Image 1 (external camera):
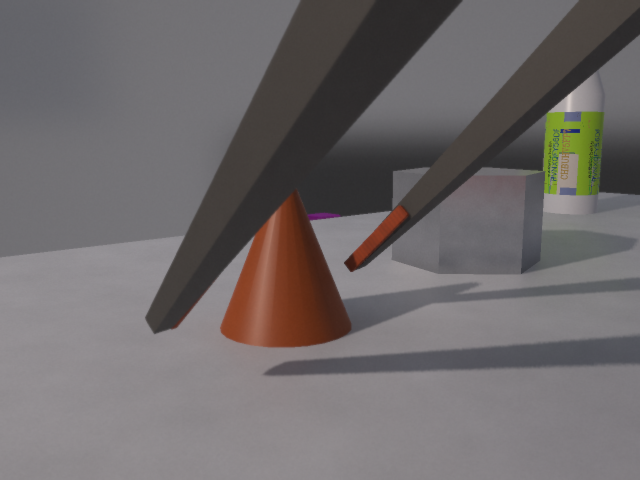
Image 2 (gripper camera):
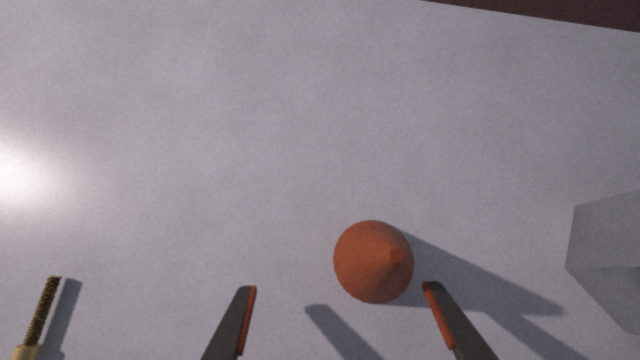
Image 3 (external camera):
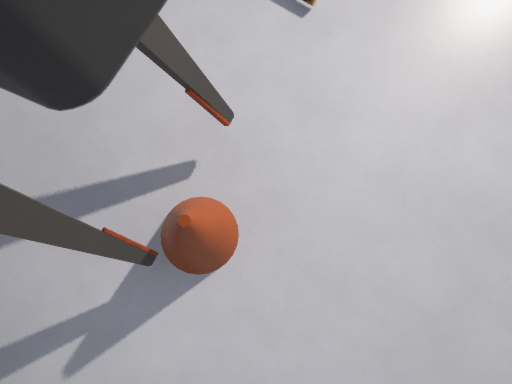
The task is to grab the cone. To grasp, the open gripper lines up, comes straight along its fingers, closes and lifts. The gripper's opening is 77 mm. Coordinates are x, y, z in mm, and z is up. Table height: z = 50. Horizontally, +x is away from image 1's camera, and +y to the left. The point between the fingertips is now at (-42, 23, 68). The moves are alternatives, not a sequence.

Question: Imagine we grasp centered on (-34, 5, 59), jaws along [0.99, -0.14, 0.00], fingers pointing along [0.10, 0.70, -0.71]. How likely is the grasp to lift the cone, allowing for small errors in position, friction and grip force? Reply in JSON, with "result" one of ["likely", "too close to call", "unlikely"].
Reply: {"result": "unlikely"}

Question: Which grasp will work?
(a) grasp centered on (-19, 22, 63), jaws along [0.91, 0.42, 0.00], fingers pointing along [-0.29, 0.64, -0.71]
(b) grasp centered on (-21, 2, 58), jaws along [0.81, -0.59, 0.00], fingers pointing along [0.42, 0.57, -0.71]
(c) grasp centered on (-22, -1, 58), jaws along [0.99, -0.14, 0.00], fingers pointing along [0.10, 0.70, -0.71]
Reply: (a)

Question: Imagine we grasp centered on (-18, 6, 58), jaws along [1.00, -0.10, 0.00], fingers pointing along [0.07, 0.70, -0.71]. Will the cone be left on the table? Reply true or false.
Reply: true
